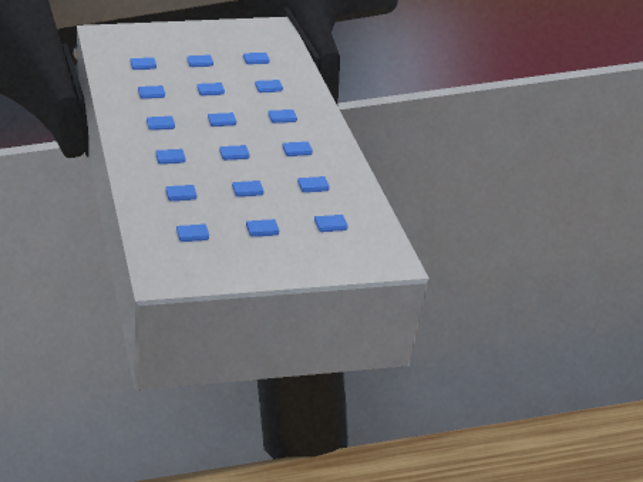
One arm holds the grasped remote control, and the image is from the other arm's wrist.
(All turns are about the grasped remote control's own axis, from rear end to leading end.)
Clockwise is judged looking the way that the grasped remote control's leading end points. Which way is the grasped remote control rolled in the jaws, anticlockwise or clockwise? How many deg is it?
5° anticlockwise
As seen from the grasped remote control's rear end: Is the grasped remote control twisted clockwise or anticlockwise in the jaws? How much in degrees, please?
5° anticlockwise
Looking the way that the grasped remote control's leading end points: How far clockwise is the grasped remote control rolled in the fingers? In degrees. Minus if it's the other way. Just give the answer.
-5
